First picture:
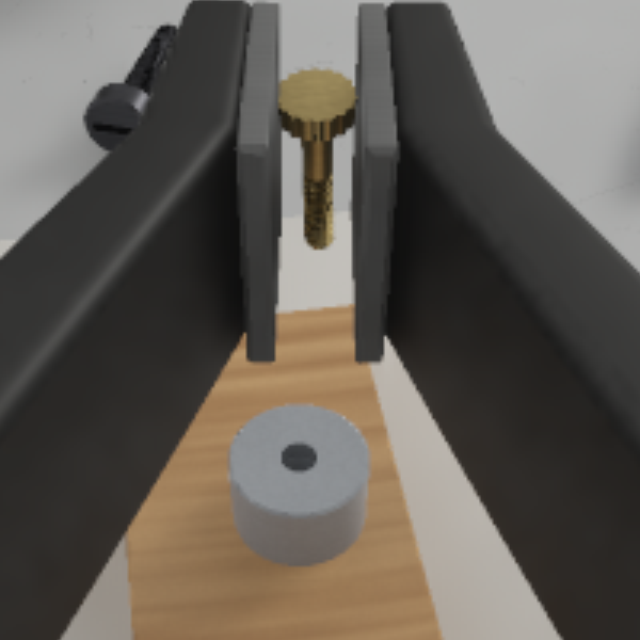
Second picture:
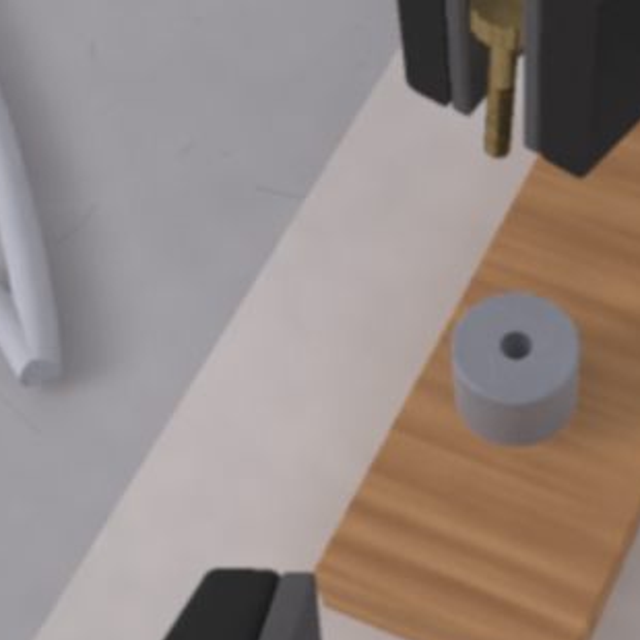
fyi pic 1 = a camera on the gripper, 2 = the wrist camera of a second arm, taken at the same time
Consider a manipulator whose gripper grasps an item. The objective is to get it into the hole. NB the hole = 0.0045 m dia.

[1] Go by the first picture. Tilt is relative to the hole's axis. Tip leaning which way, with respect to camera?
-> Away from the camera.

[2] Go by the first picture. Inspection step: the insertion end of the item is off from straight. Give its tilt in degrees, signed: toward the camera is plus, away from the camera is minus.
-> -5°

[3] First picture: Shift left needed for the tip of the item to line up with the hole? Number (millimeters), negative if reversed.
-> 2.2

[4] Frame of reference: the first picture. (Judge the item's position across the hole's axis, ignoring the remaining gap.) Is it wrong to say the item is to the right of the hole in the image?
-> No

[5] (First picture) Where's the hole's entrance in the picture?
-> (299, 457)

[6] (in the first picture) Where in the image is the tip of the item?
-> (319, 239)

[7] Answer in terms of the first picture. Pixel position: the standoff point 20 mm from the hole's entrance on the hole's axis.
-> (298, 356)

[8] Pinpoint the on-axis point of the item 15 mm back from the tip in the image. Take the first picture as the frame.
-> (317, 130)

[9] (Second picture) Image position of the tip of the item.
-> (497, 149)

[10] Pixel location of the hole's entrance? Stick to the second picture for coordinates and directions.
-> (516, 345)

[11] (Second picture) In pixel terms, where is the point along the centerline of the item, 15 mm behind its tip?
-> (505, 39)

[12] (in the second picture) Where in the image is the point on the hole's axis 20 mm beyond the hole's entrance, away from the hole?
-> (515, 256)

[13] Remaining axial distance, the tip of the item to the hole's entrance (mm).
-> 38.1 mm

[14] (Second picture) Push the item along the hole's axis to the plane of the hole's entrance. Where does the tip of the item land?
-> (501, 339)

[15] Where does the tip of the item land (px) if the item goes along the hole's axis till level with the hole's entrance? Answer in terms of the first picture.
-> (316, 455)
